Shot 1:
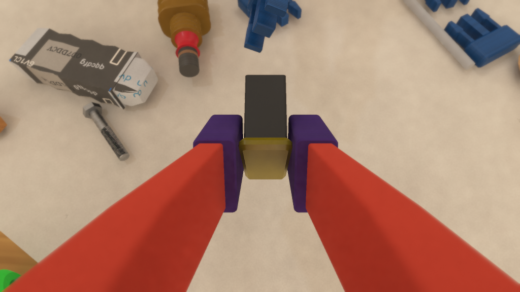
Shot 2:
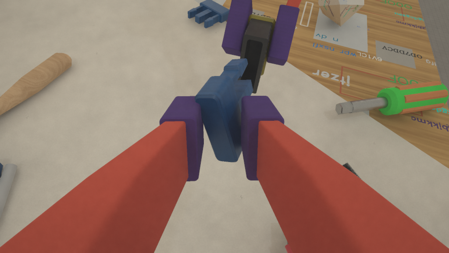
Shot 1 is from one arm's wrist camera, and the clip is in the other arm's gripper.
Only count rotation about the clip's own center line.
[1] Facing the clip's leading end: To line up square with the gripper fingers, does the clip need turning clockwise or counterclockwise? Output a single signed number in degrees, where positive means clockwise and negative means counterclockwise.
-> -15

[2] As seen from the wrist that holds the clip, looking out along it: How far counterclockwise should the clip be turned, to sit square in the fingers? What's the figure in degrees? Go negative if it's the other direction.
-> -15

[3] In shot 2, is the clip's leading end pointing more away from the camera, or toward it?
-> Away

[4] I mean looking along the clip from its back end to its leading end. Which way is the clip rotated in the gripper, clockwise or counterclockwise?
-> Counterclockwise

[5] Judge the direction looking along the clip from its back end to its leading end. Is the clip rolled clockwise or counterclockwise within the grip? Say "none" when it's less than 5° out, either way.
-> Counterclockwise
